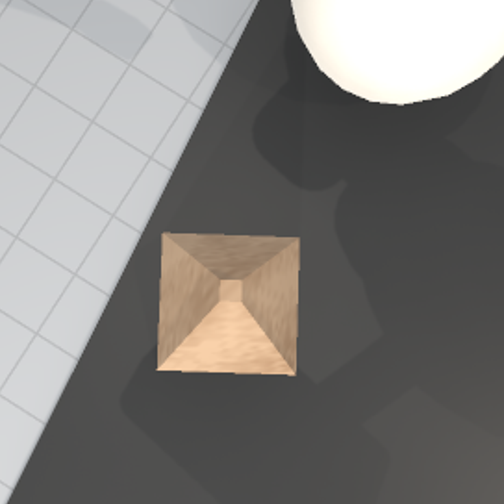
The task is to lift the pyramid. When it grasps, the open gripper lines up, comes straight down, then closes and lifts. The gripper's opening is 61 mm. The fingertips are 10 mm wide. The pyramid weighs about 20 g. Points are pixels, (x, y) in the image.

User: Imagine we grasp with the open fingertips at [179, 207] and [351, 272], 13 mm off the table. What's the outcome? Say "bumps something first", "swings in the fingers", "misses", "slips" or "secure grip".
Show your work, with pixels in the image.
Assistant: Way in: clear.
The fingers overlap it by 5 mm from their tips.
They meet a corner or a slope.
That's too steep for friction to hold.
Answer: slips
